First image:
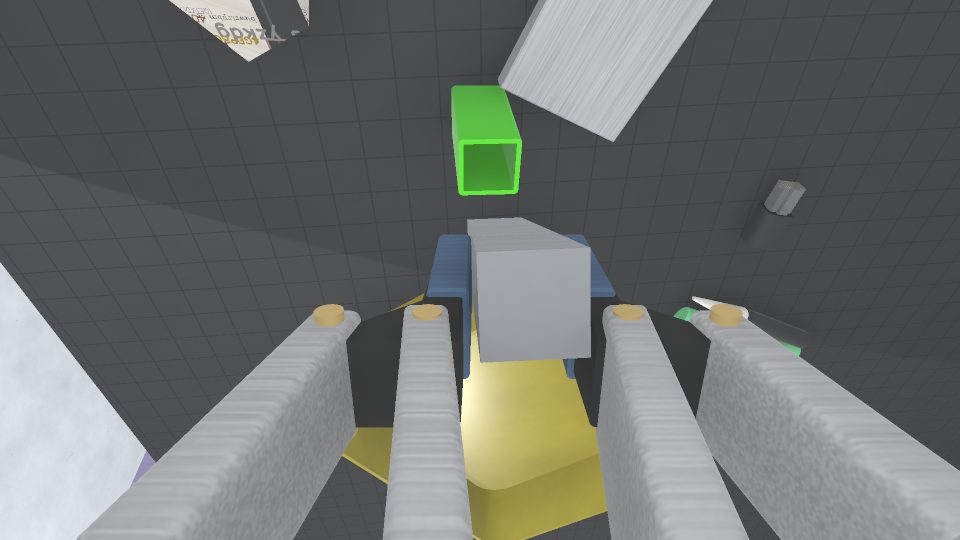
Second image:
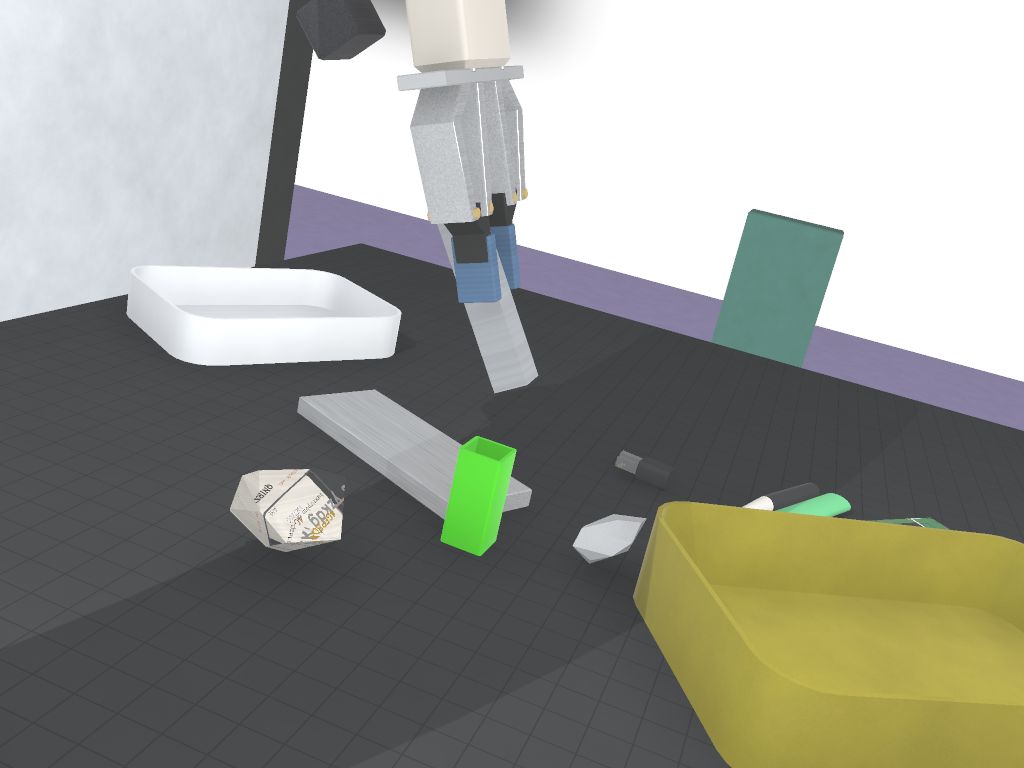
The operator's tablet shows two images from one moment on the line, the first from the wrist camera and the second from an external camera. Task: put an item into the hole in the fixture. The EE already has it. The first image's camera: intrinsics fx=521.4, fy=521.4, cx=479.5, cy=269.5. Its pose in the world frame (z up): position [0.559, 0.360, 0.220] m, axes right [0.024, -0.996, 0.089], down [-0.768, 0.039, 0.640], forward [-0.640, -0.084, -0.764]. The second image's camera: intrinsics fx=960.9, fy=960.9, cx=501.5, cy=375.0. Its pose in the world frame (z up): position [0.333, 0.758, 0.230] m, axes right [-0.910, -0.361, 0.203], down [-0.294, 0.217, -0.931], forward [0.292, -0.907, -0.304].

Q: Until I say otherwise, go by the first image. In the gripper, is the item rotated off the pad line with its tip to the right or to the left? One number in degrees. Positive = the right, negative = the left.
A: -2.3
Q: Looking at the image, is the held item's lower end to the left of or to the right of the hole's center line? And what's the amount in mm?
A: Left, 3 mm
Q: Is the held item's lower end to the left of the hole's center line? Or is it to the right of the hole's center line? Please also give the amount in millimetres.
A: Left, 3 mm
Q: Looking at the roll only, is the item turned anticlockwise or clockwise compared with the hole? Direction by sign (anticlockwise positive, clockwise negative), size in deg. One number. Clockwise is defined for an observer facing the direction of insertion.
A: 1.3
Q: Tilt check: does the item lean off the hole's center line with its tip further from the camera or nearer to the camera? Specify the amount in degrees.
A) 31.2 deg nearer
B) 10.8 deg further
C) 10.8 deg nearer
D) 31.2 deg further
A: D
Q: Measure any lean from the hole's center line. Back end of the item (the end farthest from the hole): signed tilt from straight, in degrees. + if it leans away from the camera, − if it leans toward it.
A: -31.2°
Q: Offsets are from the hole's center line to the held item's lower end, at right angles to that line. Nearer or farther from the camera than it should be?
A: farther
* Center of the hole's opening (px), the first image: (489, 167)
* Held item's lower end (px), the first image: (495, 245)
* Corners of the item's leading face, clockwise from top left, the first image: (467, 219), (521, 217), (522, 270), (469, 273)
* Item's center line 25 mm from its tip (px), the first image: (501, 255)
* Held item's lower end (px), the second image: (516, 384)
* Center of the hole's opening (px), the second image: (488, 449)
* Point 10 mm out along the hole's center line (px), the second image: (492, 430)
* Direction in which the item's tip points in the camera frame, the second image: [0.32, 0.94, 0.15]
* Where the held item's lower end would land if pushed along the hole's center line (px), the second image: (500, 454)
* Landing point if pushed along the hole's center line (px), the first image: (484, 185)
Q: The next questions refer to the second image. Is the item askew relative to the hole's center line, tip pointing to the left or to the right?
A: Right
